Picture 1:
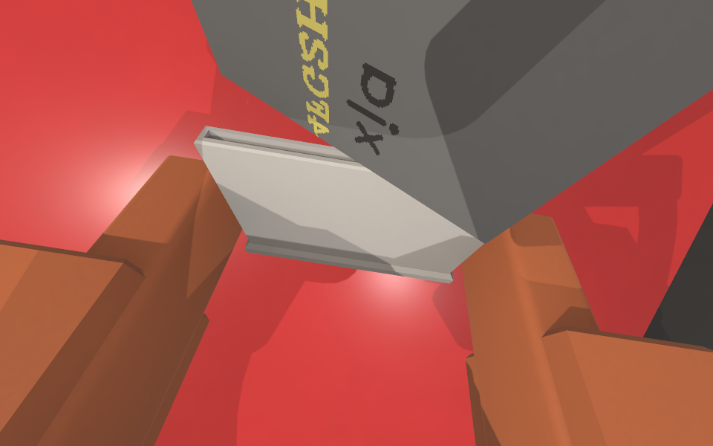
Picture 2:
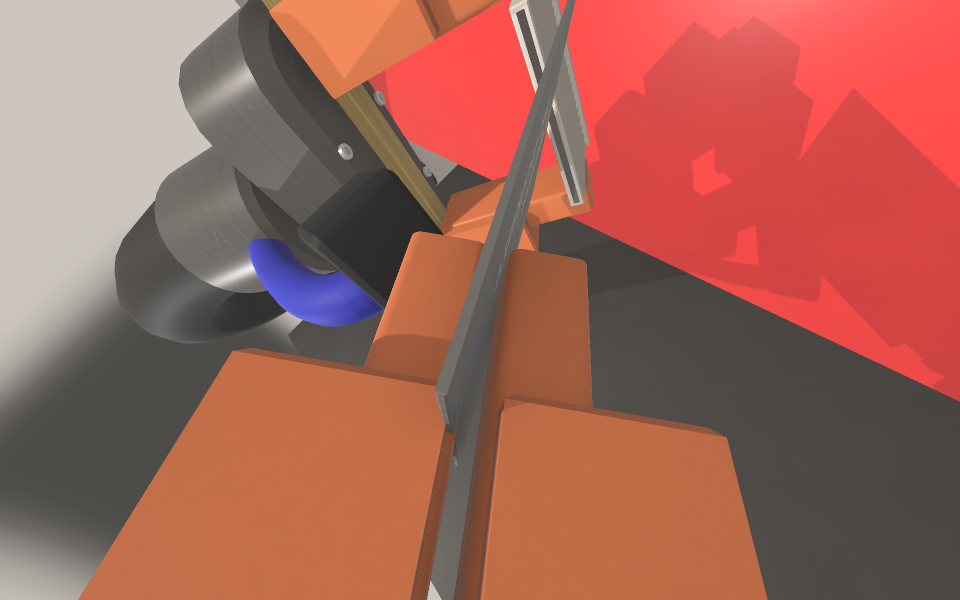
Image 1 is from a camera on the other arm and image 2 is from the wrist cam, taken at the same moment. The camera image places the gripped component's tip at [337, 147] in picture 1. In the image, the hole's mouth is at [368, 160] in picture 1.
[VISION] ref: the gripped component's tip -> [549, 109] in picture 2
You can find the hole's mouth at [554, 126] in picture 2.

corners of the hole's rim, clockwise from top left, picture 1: [211, 130], [523, 181], [526, 190], [206, 137]
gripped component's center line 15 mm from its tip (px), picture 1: [339, 49]
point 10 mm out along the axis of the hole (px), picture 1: [379, 105]
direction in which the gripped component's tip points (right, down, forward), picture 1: [-0.09, 0.44, 0.89]
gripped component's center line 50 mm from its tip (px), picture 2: [508, 251]
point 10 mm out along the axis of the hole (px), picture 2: [552, 147]
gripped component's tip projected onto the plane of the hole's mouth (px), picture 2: [549, 107]
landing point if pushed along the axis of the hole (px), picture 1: [337, 153]
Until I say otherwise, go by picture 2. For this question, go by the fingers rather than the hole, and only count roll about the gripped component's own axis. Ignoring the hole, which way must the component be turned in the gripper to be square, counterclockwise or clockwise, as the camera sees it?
It must be turned clockwise in the gripper.
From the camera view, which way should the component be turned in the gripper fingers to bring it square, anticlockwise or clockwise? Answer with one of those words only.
clockwise
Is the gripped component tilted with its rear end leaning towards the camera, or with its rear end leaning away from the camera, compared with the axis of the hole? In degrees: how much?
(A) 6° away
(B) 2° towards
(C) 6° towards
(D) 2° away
D
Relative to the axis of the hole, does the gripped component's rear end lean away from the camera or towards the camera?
away
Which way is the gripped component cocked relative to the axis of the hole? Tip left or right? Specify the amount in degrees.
right, 5°
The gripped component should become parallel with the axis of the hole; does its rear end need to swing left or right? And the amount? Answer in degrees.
right, 5°
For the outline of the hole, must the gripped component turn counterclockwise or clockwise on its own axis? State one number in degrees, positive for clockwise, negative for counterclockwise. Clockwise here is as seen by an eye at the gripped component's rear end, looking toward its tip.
-29
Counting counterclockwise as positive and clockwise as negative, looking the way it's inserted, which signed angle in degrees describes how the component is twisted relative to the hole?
-29°
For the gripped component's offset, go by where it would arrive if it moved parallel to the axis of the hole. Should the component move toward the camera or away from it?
away
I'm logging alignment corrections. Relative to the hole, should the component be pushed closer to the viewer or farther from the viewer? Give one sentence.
It should be pushed farther from the viewer.
